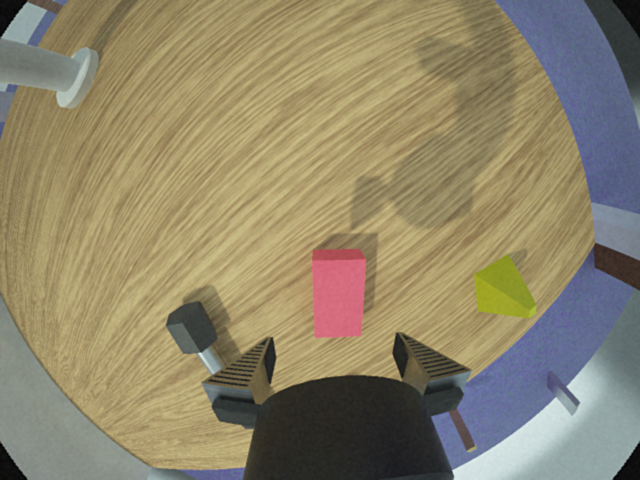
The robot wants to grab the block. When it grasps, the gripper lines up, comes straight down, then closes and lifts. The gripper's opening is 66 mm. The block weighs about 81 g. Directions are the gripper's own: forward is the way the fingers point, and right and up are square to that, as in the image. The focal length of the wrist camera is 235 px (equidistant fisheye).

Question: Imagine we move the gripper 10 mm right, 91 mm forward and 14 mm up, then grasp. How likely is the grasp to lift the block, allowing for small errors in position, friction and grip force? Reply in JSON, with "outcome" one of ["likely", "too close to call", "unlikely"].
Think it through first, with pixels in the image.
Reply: Open fingertips: [302, 266] and [377, 264]
Their height above the table: 9 mm
Way in: clear.
The fingers overlap it by 20 mm from their tips.
Width at the pads: 42 mm
Once gripped, the pads press on it head-on.
Weight: about 81 g
Center of mass: [337, 294], 26 mm horizontally from the middle of where it's gripped
The pads can hold that.
Answer: {"outcome": "likely"}

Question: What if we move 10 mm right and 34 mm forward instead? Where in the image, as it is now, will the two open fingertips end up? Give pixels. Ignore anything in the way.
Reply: [297, 315] and [394, 311]

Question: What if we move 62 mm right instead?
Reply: [386, 344] and [481, 328]
